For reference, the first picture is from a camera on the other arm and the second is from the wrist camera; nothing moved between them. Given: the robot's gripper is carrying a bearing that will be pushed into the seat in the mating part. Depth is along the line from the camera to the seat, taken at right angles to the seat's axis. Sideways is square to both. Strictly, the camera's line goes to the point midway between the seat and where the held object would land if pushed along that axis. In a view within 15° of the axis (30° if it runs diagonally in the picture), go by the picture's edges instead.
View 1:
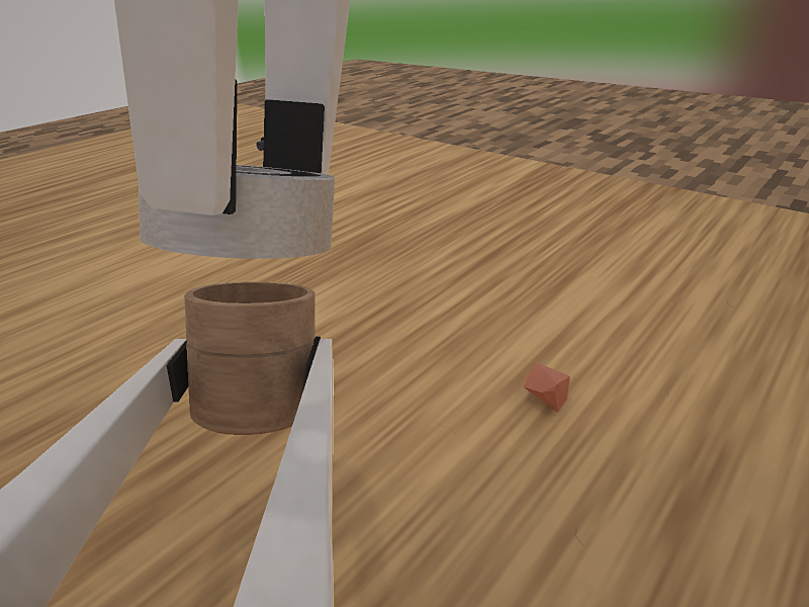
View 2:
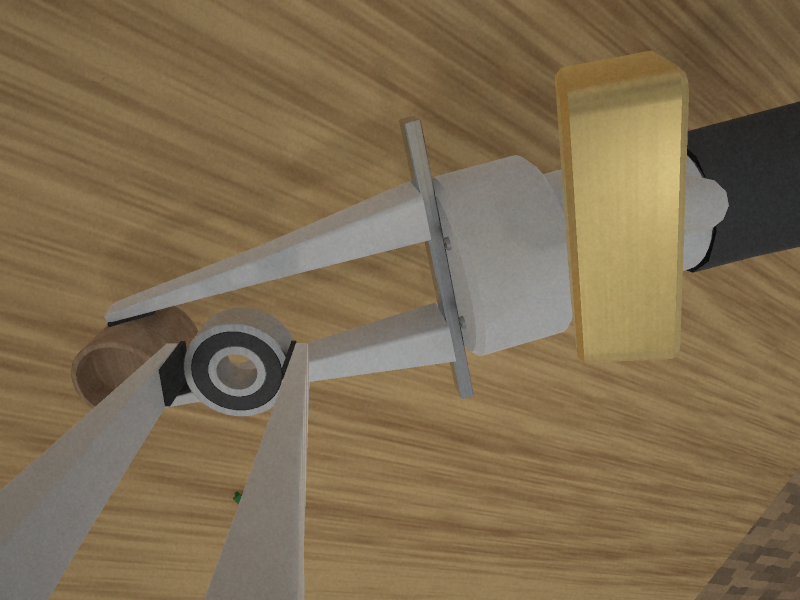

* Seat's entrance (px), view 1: x=251, y=292
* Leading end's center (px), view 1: x=240, y=240
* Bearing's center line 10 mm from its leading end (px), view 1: x=240, y=178
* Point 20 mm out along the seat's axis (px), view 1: x=250, y=218
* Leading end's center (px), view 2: x=246, y=353
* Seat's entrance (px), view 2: x=119, y=384
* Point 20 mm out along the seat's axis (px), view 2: x=90, y=419
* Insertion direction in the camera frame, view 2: [0.01, -0.44, 0.90]
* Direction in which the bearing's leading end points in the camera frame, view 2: [-0.03, -0.38, 0.93]
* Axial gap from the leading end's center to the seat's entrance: 19.9 mm
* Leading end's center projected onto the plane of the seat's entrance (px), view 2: x=262, y=321
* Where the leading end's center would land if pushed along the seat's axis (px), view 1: x=243, y=355
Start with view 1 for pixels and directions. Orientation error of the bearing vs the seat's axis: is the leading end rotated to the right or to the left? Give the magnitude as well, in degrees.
Left, 2°
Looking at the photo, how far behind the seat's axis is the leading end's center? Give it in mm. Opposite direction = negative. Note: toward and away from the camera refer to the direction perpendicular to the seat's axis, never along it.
-59.5
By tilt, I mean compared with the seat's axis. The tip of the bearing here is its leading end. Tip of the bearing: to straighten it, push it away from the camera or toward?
Toward
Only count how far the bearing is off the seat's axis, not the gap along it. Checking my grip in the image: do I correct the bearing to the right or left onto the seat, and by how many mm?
Right, 2.1 mm
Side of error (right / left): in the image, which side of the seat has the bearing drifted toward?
Left
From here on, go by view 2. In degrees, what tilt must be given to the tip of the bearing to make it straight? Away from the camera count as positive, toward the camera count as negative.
-5°
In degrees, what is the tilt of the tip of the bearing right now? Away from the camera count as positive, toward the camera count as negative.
+5°
